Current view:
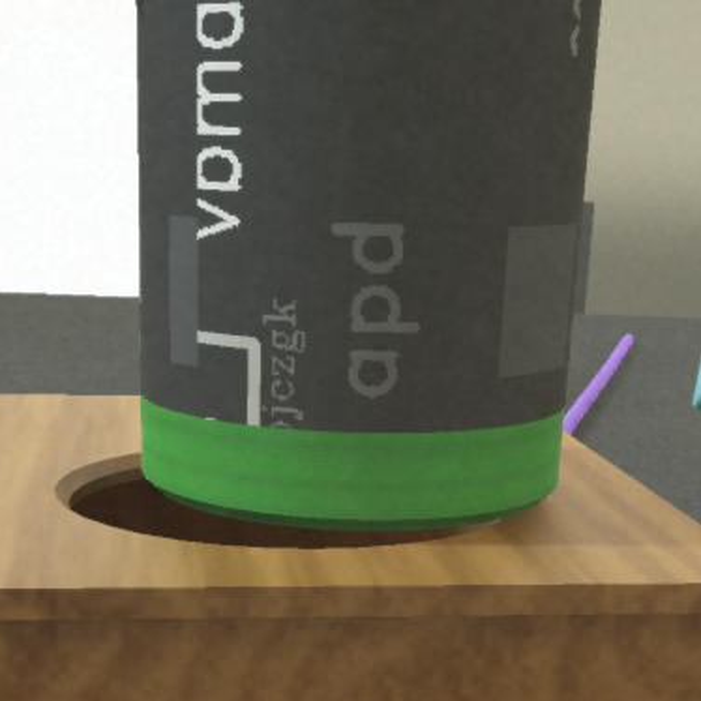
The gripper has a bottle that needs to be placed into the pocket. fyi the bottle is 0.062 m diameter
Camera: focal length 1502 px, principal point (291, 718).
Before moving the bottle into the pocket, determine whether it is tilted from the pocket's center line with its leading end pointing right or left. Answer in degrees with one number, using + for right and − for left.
0

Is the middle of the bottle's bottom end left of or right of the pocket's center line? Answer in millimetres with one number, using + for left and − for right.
-9.3

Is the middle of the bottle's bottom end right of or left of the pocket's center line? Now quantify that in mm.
9.3 mm right
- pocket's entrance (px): (286, 488)
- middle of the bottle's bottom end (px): (348, 482)
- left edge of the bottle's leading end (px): (156, 477)
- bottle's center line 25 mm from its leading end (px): (355, 311)
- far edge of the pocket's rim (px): (291, 446)
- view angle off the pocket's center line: 77°
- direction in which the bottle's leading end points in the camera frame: [-0.02, 0.93, 0.37]
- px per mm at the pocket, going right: 6.6
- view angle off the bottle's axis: 78°
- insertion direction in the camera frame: [-0.02, 0.93, 0.37]
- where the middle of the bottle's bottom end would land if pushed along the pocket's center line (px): (348, 491)
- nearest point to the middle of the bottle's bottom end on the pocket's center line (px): (286, 480)
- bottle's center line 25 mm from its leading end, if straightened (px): (355, 311)
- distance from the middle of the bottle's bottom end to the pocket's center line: 9.4 mm
